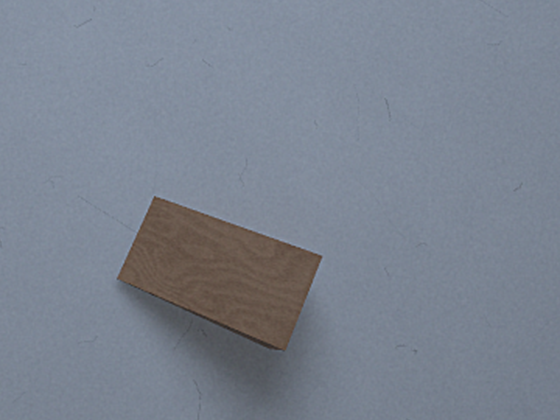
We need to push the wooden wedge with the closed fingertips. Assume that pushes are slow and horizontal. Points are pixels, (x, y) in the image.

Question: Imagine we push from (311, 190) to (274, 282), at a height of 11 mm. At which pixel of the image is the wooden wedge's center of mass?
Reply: (235, 279)

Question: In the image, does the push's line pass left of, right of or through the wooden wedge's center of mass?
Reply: Right of it

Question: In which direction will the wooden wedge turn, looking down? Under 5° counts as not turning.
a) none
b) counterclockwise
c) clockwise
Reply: c
